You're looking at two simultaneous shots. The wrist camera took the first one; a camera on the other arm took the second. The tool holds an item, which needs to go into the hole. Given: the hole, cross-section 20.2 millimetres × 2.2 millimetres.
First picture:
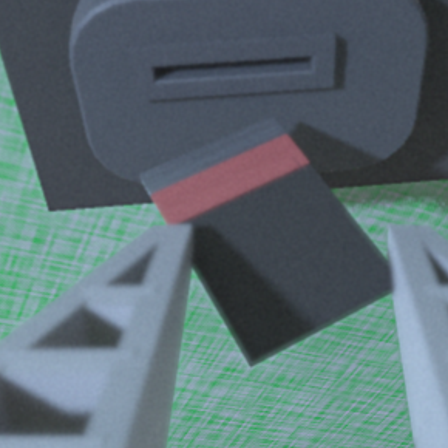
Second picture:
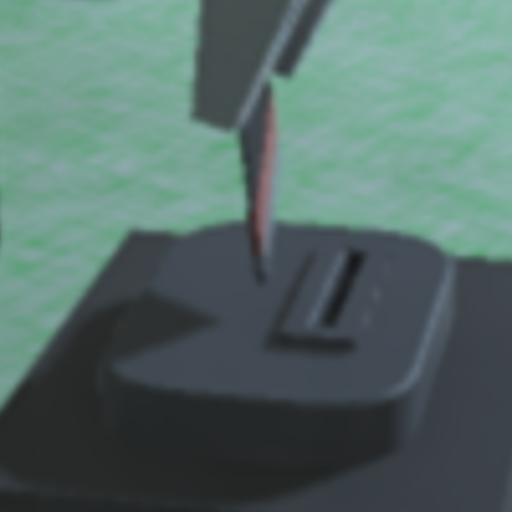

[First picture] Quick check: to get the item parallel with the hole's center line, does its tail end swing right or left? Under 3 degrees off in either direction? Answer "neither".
left
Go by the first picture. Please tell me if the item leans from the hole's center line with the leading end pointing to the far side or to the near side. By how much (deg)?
near side, 1 degree
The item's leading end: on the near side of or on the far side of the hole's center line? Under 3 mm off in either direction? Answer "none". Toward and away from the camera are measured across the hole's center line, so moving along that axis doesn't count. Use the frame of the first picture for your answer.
far side
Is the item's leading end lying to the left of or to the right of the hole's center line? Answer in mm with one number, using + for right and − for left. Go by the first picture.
-4.2
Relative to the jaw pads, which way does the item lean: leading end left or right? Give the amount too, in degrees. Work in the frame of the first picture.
left, 29 degrees
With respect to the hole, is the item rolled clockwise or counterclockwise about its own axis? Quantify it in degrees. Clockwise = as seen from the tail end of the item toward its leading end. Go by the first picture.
counterclockwise, 6 degrees
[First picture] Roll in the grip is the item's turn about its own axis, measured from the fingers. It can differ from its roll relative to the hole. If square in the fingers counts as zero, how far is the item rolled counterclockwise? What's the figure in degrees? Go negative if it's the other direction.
+5
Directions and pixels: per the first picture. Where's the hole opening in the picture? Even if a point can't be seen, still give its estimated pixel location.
(234, 69)
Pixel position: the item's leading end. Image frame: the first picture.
(207, 147)
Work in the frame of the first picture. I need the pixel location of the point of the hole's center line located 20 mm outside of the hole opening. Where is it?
(246, 177)
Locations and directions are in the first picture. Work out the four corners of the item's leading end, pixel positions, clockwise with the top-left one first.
(139, 174), (272, 116), (272, 122), (141, 180)
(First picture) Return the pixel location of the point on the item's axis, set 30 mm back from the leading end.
(324, 315)
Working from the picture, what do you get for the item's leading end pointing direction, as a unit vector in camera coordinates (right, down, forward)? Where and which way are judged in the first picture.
[-0.48, -0.63, 0.61]
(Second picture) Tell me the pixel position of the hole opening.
(339, 286)
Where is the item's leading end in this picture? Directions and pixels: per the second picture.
(269, 220)
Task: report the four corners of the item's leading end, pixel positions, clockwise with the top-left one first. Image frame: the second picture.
(271, 161), (281, 161), (266, 284), (255, 284)
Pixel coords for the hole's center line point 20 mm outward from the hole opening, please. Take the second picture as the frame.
(342, 103)
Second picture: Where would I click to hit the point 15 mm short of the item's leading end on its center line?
(255, 112)
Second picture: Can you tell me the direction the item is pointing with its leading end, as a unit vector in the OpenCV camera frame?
[0.07, 0.75, 0.66]
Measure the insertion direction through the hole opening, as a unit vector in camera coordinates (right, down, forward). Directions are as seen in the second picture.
[-0.02, 0.94, 0.34]
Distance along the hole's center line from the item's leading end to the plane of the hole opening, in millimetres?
5.0 mm
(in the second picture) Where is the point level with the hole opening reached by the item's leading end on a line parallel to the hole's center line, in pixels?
(268, 264)
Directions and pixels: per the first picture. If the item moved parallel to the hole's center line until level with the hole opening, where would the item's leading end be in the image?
(206, 122)
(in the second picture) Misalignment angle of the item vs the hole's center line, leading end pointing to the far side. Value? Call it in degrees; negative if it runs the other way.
+22
